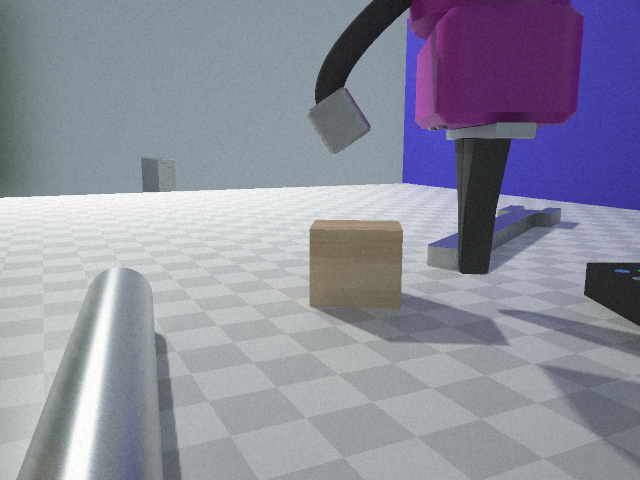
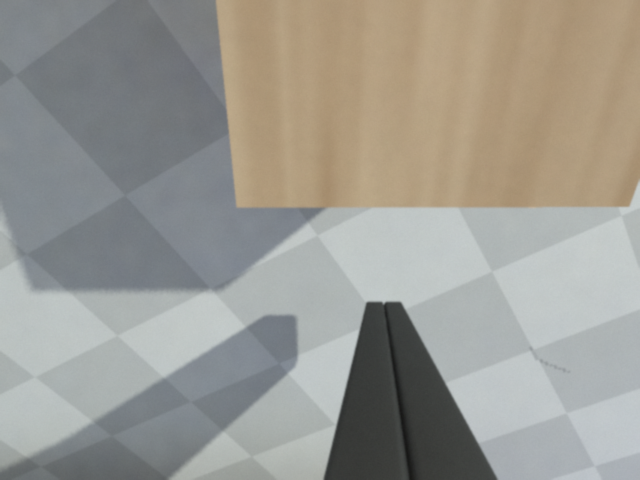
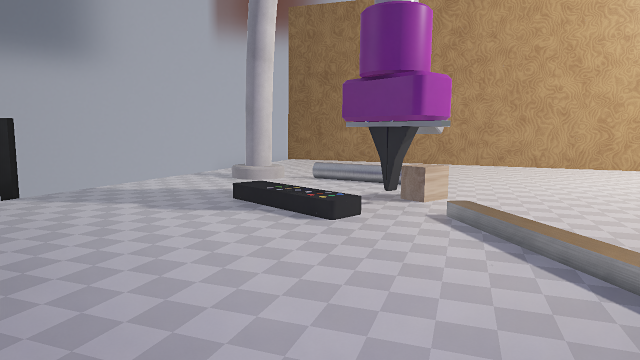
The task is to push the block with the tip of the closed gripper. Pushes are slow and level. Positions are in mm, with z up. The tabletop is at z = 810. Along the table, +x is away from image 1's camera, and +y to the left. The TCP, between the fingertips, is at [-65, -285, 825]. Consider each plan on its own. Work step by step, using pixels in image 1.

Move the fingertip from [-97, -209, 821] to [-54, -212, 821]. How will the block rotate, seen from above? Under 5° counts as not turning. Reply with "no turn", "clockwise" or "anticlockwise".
Center of mass: [355, 261]
Path: [329, 296] to [334, 274]
Looking along the push, its line passes 12 mm left of the center of mass.
Pushing on the left turns it clockwise.
Answer: clockwise

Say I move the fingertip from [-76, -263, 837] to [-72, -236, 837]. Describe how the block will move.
Center of mass: [355, 261]
Path: [437, 255] to [382, 254]
Looking along the push, its line passes 10 mm left of the center of mass.
Pushing on the left turns it clockwise.
Answer: It slides, and turns clockwise by about 10° (seen from above).
